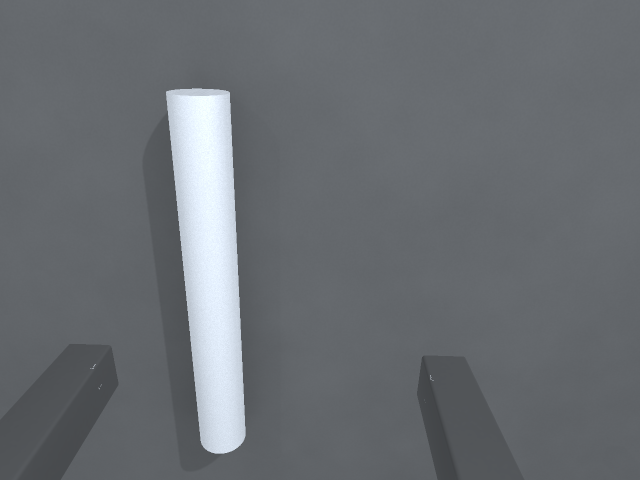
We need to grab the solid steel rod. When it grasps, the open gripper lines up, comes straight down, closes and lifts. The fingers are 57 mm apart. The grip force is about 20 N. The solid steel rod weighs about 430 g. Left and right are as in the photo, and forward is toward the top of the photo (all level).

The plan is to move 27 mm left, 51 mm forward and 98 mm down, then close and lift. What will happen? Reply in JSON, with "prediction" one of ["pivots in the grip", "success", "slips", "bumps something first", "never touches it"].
{"prediction": "never touches it"}

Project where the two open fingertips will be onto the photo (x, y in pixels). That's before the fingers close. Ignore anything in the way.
(131, 54) and (299, 58)

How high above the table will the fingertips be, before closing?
7 mm

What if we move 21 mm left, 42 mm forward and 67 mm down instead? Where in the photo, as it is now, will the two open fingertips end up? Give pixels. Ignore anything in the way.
(116, 91) and (317, 96)
